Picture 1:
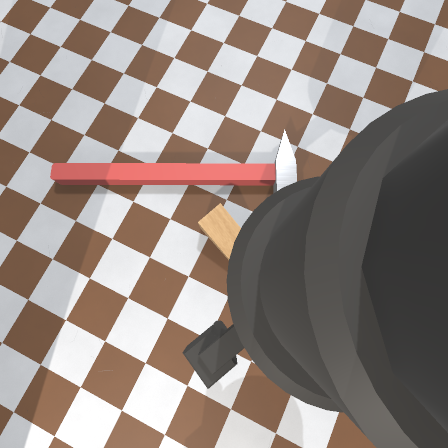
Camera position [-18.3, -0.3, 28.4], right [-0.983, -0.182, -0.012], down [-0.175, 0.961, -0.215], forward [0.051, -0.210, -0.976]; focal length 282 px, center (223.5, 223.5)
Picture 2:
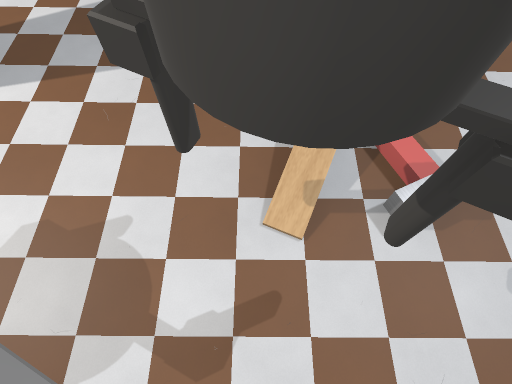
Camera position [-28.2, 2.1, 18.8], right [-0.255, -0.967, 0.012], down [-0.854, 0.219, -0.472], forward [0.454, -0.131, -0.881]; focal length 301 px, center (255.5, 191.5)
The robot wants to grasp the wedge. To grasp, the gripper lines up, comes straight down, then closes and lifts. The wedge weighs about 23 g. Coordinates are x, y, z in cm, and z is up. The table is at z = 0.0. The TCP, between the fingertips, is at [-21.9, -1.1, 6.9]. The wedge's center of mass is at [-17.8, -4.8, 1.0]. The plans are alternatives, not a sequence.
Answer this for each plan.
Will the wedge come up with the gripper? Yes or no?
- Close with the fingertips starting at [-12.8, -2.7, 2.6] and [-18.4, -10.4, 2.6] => Yes
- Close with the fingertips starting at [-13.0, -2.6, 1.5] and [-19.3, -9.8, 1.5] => Yes
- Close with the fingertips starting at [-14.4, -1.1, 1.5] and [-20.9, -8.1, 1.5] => Yes
